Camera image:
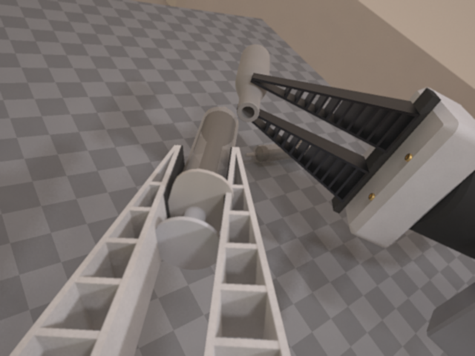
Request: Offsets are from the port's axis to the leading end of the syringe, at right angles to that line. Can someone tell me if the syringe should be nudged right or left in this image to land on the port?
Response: It should be nudged right.

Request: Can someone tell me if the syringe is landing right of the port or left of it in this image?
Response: It's landing left of it.

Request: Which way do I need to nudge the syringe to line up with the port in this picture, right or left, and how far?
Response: Right, 13.3 mm
